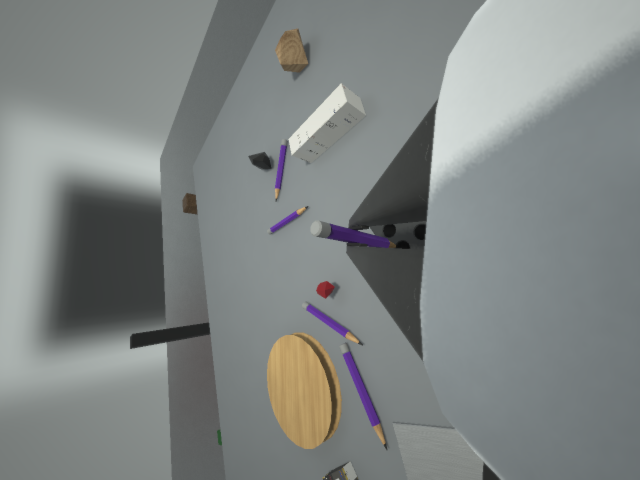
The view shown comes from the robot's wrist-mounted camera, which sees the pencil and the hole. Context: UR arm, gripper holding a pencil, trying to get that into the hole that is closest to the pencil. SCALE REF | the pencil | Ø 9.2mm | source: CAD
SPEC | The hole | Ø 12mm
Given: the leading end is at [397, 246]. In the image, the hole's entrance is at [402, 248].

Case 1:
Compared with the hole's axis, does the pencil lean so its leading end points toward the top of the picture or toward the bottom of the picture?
down
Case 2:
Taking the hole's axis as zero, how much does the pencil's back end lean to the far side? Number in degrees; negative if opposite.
0.0
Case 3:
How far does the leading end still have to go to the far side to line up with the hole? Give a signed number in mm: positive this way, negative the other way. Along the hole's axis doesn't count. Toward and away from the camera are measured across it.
-4.2
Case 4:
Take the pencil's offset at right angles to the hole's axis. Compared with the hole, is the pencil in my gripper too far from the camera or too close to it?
It's too far from the camera.
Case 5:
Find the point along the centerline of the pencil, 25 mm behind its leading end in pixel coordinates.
[381, 243]
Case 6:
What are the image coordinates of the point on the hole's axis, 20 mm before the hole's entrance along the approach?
[389, 246]
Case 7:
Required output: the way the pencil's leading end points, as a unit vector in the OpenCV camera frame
[0.71, 0.13, 0.69]
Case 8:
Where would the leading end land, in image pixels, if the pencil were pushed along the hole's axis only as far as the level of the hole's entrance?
[397, 246]
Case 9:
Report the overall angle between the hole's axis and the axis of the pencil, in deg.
3.0
